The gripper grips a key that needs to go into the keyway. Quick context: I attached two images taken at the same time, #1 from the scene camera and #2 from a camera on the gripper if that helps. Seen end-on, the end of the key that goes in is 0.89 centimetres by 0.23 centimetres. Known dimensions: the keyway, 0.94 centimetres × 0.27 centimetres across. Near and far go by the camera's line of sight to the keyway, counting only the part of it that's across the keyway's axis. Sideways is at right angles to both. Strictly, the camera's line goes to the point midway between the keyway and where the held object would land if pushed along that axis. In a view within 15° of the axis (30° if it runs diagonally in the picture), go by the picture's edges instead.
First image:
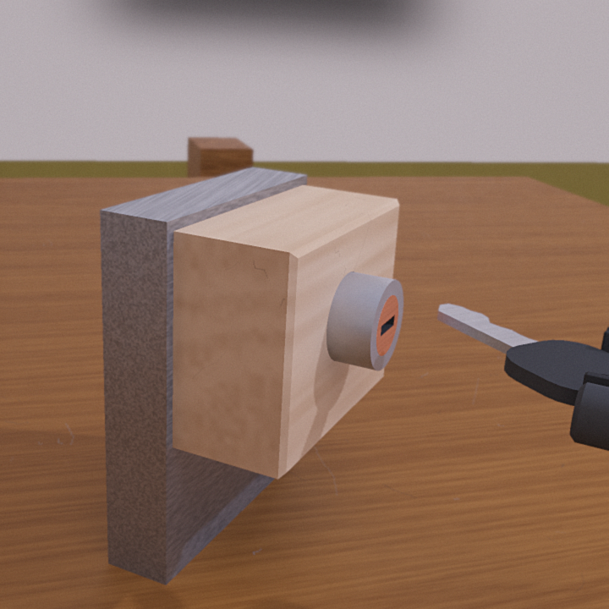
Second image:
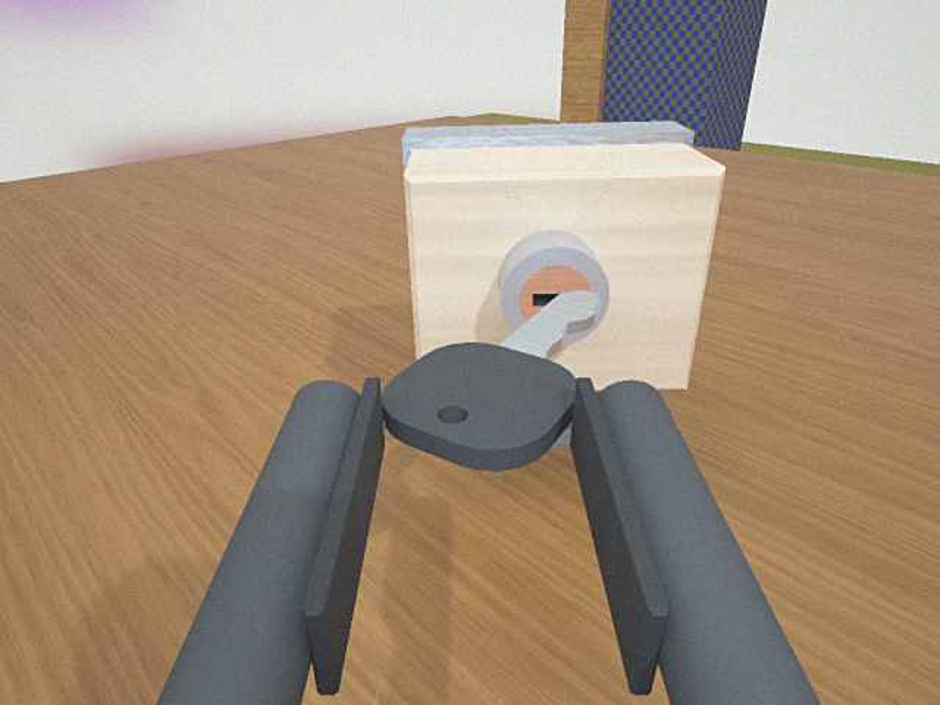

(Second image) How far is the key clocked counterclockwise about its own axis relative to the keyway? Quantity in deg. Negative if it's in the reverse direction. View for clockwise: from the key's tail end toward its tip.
-1.2

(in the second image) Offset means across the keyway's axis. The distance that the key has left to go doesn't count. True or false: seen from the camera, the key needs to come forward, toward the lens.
False

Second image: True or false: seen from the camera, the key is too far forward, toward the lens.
True
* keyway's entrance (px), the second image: (555, 299)
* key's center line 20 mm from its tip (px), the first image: (504, 338)

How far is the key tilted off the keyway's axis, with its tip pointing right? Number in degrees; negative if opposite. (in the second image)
29.7

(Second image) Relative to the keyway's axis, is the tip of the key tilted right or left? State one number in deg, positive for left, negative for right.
-29.7
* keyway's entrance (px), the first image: (387, 325)
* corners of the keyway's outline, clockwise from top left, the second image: (532, 293), (578, 292), (577, 305), (532, 306)
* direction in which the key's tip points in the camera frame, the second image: [0.53, -0.43, 0.73]
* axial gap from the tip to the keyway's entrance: 12.0 mm
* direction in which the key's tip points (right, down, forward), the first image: [-0.53, -0.32, 0.78]
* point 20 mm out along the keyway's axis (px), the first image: (469, 342)
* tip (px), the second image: (589, 297)
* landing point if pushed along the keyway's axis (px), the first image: (395, 299)
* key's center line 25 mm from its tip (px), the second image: (528, 354)
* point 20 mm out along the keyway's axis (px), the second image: (570, 344)
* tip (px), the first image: (443, 308)
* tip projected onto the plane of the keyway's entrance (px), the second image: (579, 274)

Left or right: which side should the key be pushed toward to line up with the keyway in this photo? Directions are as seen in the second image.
left

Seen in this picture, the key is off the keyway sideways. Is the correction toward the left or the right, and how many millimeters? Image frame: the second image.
Toward the left, 6.2 mm
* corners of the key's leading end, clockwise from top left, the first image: (440, 304), (448, 303), (447, 312), (438, 313)

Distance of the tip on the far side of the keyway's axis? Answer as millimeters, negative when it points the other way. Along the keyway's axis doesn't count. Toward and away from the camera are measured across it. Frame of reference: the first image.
2.4

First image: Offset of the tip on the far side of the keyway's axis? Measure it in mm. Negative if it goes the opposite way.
2.4
